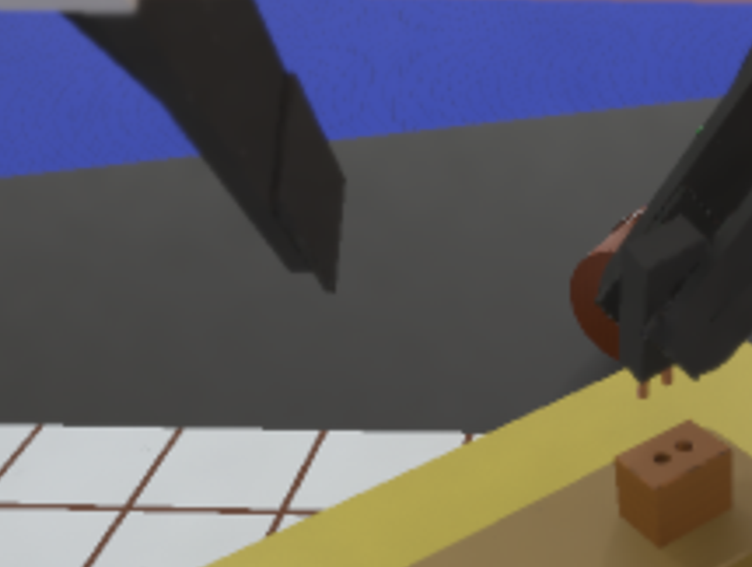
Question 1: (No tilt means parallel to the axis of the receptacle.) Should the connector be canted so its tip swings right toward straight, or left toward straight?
Right
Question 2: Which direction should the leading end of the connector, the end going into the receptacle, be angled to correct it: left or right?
right
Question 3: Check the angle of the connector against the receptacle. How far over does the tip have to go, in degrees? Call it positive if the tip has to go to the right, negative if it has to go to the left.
+5°
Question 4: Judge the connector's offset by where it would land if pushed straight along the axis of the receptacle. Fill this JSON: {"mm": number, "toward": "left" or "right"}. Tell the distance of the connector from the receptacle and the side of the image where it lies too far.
{"mm": 2.5, "toward": "left"}
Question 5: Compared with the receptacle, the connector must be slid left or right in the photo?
Right
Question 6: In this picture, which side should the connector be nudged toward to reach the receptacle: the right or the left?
It should be nudged toward the right.
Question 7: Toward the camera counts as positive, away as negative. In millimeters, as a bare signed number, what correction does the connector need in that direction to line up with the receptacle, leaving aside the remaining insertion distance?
-2.2
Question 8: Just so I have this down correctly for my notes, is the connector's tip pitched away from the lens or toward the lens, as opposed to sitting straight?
Away
